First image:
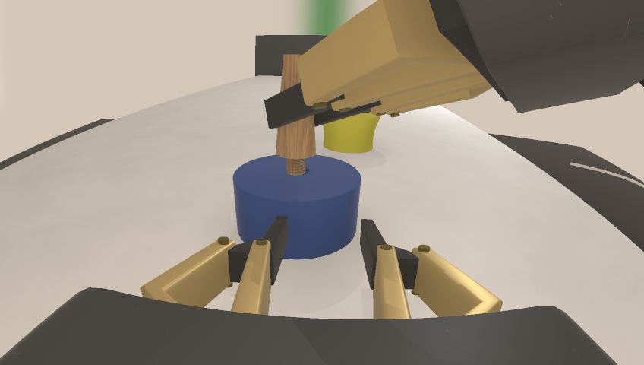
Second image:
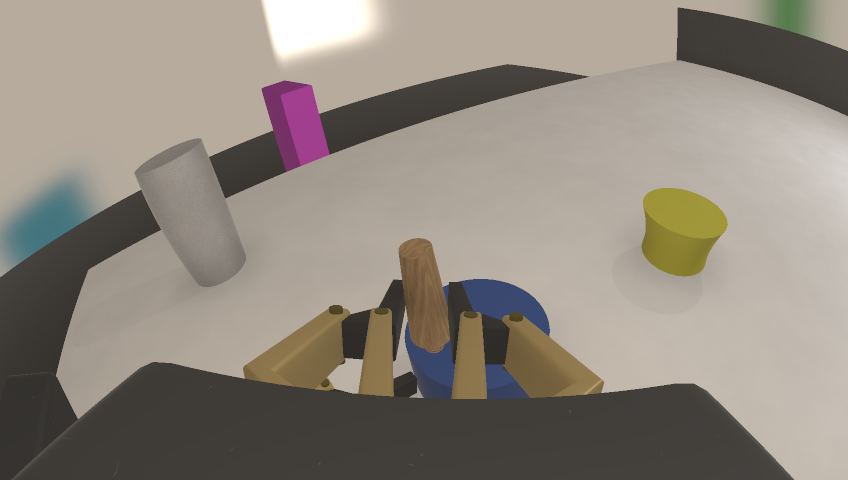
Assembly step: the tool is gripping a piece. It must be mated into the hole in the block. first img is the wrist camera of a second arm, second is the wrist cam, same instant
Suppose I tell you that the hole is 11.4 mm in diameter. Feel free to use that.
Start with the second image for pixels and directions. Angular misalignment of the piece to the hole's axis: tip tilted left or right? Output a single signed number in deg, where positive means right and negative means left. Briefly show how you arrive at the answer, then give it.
Tip at (434, 345)
50 mm back along its center line: (418, 265)
If it were straight, that would be at (418, 265)
The difference has a component of 0.0 px left
At about 2.58 px/mm, that's 0.0 / 2.58 = 0.0 mm
Its upper end leans asin(0.0 / 50) = 0° that way
Answer: 0
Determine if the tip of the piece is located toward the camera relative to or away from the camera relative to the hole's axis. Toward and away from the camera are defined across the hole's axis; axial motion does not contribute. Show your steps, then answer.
The second image: tip at (434, 345), hole at (483, 324)
The first image: tip at (295, 172), hole at (299, 170)
Let g be the gap along the axis, d the offset away from the second image's camera, and s the offset to the right in the second image
s ≈ -25.9 mm
In the second image it looks -9.1 mm out along the axis: 0.65 g + 0.75 d + 0.08 s = -9.1
In the first image it looks -0.8 mm out along the axis: 0.94 g + 0.23 d + 0.27 s = -0.8
Solving: g = 11.3 mm, d = -19.1 mm
Answer: toward
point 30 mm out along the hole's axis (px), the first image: (300, 123)
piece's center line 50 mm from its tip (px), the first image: (297, 72)
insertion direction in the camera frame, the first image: [-0.03, 0.92, 0.39]
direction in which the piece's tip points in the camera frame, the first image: [-0.03, 0.92, 0.39]
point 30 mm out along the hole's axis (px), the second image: (481, 283)
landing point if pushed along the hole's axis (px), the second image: (436, 359)
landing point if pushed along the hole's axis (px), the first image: (295, 192)
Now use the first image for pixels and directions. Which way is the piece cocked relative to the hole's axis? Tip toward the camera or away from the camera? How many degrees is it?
0°
